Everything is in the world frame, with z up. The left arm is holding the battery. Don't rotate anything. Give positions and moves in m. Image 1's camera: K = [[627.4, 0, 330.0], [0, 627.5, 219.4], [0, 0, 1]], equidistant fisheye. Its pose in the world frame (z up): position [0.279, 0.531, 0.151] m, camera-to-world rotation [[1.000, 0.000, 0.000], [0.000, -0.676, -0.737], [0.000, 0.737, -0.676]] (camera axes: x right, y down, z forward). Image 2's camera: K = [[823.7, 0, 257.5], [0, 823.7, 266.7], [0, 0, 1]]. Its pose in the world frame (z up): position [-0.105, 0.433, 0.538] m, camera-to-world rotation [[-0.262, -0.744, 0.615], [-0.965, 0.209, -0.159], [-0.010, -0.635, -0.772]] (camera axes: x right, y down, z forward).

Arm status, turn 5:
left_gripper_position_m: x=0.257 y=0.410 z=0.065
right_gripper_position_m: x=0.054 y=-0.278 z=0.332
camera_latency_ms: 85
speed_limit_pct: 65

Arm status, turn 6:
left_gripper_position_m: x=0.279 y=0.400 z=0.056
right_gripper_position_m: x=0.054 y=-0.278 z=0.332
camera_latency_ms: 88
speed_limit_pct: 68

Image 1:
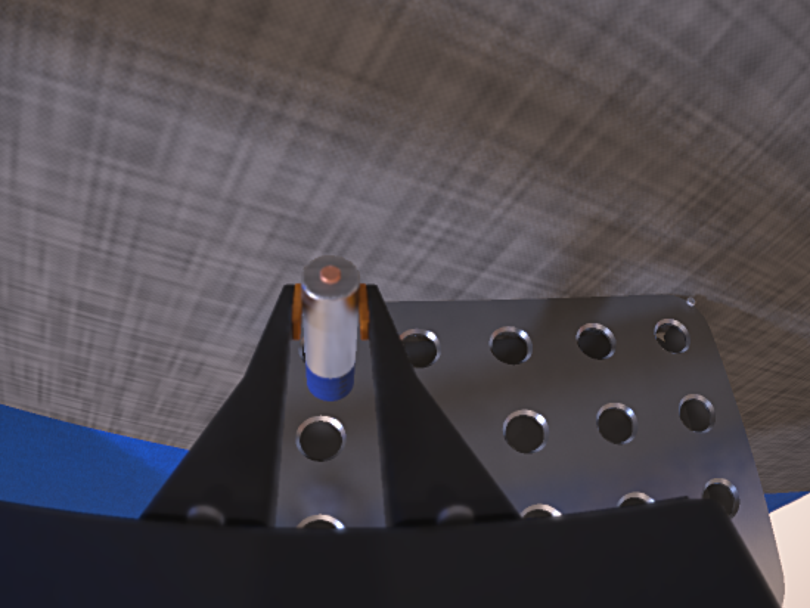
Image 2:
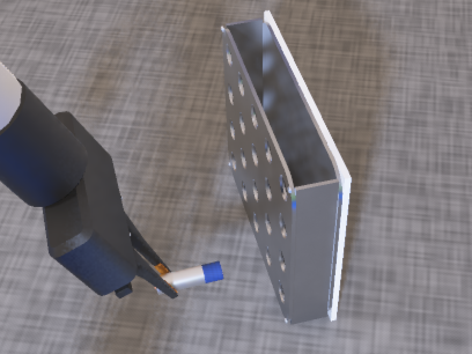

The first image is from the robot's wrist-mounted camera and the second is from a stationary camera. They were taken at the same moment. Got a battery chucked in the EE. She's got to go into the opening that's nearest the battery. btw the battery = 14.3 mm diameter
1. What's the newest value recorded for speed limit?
68%

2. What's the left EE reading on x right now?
0.279

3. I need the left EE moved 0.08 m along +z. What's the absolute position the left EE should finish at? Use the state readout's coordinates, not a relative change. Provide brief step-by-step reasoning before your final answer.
Now at x=0.279 y=0.400 z=0.056
Move by x=0.000 y=0.000 z=0.080
x: 0.279 + 0.000 = 0.279
y: 0.400 + 0.000 = 0.400
z: 0.056 + 0.080 = 0.136
Answer: x=0.279 y=0.400 z=0.136
